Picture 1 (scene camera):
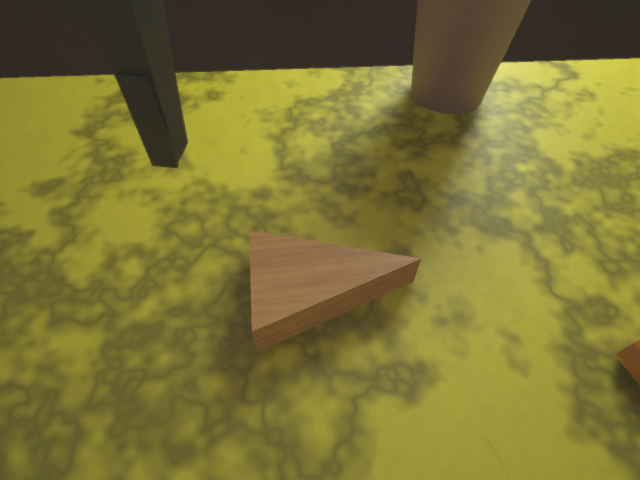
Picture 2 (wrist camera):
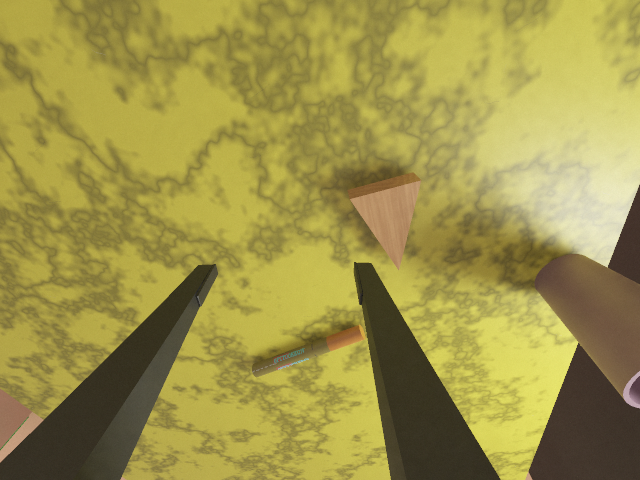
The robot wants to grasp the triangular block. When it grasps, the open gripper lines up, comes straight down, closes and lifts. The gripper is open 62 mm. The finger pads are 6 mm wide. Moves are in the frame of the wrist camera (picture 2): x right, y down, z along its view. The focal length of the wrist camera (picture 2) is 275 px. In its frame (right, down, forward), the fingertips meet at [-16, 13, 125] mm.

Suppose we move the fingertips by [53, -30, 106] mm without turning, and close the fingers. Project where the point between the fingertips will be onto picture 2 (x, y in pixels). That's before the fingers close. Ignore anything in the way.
[365, 219]

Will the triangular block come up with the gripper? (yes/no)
no

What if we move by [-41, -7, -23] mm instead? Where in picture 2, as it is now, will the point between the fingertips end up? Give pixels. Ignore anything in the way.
[165, 254]

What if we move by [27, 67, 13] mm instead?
[343, 398]
